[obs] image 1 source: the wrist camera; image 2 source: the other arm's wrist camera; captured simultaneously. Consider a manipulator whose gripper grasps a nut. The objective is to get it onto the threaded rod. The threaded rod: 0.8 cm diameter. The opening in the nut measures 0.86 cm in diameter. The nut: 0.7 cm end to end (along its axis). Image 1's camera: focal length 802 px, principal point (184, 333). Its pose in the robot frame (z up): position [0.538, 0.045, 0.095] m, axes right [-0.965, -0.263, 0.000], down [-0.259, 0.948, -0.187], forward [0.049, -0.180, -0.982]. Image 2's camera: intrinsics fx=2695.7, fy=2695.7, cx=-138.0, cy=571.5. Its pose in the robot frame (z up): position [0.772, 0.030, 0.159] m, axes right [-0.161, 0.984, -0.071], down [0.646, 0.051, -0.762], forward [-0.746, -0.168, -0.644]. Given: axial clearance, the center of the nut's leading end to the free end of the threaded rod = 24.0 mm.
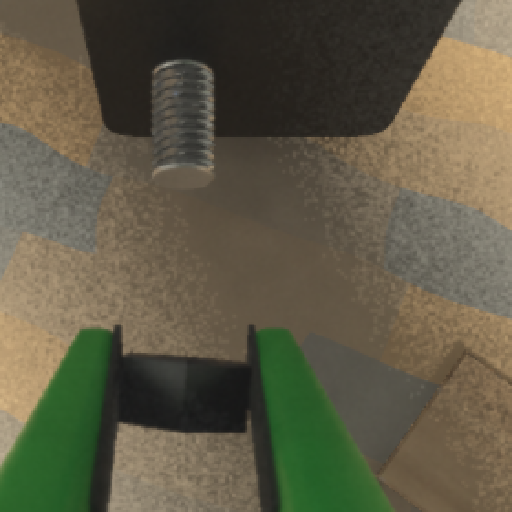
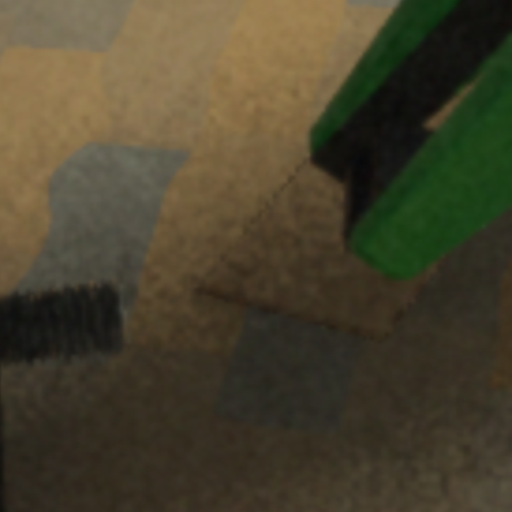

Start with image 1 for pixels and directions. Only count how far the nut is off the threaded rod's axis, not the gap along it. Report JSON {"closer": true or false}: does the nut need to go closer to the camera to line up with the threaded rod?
{"closer": false}
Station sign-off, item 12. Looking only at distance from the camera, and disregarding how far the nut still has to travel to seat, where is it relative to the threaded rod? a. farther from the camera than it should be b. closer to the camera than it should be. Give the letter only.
b
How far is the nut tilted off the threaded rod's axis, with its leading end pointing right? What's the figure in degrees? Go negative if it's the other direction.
5
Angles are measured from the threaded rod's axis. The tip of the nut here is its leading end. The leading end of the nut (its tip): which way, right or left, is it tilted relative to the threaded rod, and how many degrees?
Right, 5°
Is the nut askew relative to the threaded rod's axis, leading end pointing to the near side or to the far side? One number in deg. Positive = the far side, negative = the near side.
-11
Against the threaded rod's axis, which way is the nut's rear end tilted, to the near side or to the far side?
far side
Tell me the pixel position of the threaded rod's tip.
(182, 178)
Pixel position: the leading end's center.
(187, 358)
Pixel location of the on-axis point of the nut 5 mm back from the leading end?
(182, 406)
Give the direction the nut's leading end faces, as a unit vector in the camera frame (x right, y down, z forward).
[0.08, -1.00, 0.00]
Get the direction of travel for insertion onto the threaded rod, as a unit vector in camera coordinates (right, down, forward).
[0.00, -0.98, 0.19]
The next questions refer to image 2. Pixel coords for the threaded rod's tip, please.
(121, 315)
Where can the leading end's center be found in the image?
(360, 188)
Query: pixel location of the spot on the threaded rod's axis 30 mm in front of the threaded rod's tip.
(414, 281)
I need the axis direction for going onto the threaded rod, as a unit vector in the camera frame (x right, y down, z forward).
[-0.99, 0.12, -0.03]
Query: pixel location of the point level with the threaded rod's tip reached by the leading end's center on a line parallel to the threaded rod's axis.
(119, 217)
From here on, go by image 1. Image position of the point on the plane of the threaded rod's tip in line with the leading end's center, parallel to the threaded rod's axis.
(186, 139)
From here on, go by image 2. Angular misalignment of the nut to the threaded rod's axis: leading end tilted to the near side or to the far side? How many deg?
near side, 2 deg
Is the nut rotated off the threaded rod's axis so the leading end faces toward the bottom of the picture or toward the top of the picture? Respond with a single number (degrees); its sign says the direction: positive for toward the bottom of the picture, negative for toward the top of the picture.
-12
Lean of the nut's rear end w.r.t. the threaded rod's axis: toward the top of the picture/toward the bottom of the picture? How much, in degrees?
down, 12 deg
